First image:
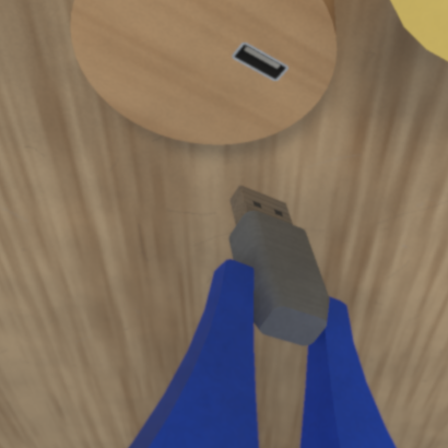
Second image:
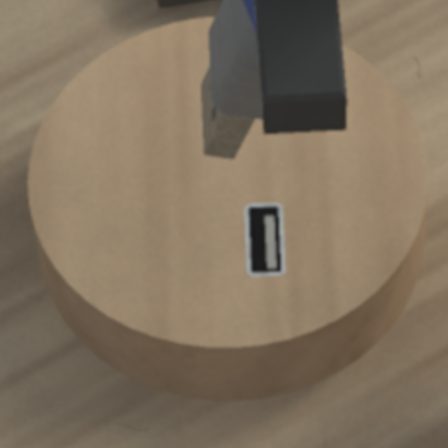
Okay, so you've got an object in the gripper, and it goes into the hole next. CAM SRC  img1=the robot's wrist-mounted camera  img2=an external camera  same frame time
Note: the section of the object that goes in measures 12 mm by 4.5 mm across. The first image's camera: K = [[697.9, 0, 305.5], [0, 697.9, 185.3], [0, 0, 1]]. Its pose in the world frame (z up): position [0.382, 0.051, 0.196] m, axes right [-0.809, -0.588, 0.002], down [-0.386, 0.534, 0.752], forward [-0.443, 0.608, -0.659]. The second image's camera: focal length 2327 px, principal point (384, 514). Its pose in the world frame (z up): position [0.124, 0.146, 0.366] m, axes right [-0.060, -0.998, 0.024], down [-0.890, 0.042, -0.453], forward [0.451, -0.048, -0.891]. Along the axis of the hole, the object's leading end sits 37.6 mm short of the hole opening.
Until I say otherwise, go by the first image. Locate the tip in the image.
(258, 201)
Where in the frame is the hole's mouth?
(260, 62)
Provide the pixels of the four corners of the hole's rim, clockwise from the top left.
(244, 43), (286, 67), (275, 79), (233, 56)
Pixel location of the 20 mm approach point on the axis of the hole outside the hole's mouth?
(256, 118)
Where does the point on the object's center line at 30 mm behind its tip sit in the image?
(284, 295)
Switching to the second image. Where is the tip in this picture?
(217, 122)
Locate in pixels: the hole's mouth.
(264, 239)
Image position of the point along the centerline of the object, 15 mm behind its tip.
(248, 60)
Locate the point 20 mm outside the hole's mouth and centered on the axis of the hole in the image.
(261, 163)
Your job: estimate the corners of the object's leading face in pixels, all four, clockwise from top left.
(199, 84), (230, 88), (234, 160), (203, 156)
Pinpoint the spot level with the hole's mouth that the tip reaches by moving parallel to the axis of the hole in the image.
(226, 269)
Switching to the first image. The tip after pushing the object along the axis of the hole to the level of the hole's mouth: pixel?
(264, 87)
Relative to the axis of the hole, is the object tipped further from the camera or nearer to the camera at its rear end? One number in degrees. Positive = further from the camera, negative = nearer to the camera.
-15
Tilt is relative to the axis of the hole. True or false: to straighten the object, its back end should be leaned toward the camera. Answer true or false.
false
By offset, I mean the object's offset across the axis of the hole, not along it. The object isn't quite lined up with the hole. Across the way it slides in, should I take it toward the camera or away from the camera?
toward
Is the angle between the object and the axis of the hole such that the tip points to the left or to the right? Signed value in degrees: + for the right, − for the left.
-11
